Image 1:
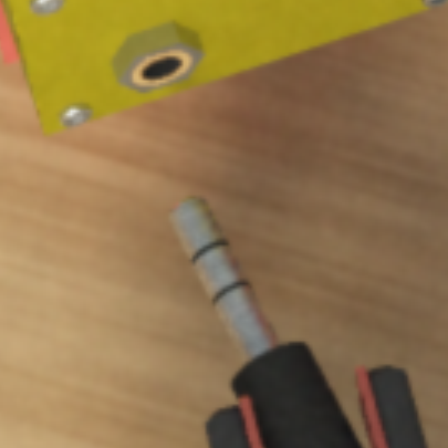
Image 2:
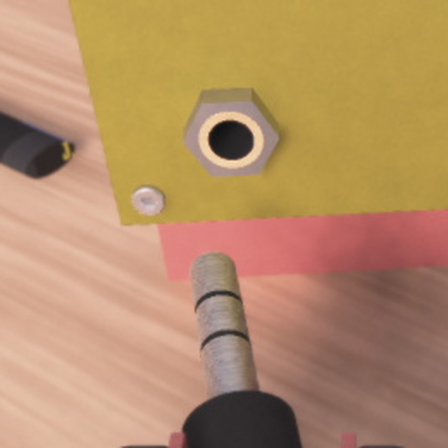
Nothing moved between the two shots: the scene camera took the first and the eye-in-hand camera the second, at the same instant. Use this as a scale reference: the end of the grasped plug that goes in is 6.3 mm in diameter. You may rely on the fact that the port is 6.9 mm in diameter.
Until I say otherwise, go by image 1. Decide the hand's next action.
Swing the grasped plug's tail end 8° to the left, pivoting on its tip. Move the grasped plug 3.6 mm to the right and 7.3 mm toward the viewer. Then push it straight in.
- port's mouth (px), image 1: (161, 68)
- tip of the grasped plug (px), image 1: (185, 204)
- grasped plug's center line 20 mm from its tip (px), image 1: (241, 312)
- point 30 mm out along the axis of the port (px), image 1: (220, 234)
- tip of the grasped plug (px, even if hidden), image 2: (212, 265)
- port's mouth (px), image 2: (231, 140)
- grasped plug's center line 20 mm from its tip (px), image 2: (229, 367)
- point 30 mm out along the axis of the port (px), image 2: (227, 269)
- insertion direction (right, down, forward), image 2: [-0.09, -0.71, 0.70]
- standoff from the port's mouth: 19.9 mm
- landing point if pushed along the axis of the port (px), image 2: (215, 183)
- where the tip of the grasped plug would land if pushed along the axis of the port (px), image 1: (147, 96)
